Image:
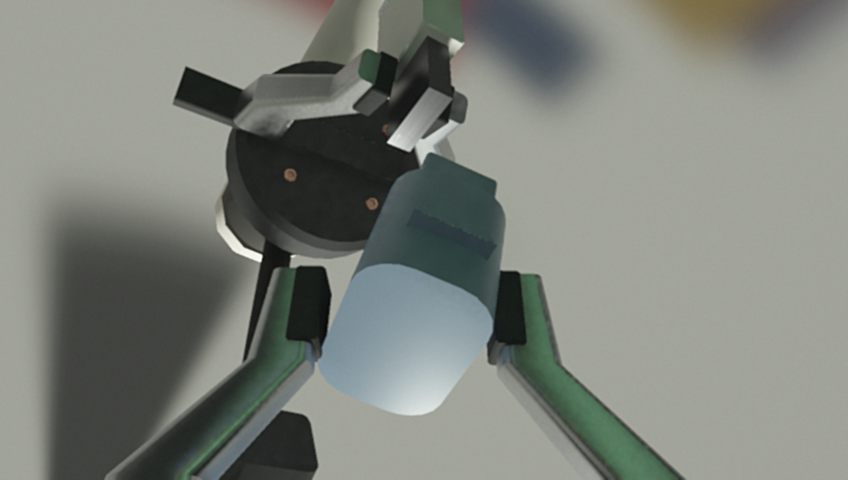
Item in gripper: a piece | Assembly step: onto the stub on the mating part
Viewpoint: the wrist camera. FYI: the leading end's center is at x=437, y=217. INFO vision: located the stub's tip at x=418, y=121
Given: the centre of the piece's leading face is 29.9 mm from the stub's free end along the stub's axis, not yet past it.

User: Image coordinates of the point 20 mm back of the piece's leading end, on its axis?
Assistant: x=422, y=268
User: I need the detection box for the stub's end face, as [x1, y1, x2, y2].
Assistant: [387, 87, 452, 151]
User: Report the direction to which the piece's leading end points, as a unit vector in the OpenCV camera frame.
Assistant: [0.18, -0.61, 0.77]
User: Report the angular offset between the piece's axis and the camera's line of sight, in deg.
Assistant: 37
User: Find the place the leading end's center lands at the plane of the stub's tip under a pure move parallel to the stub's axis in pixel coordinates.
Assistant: x=434, y=134
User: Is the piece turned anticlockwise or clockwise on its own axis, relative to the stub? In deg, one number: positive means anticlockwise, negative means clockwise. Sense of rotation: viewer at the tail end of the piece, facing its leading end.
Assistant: 11
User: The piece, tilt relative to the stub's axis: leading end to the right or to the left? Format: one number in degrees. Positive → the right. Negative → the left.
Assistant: 12
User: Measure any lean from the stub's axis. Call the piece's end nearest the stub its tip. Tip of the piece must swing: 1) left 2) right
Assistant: 1
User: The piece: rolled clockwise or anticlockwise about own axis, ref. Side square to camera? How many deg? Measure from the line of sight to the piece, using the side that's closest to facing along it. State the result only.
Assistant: 9° clockwise
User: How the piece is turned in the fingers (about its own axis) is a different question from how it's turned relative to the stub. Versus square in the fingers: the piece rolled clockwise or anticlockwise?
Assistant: Clockwise
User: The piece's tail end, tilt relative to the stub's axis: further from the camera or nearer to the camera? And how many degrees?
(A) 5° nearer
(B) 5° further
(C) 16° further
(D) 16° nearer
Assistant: D
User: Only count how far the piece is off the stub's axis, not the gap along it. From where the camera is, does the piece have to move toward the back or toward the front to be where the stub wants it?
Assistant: front
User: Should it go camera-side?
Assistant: Yes.
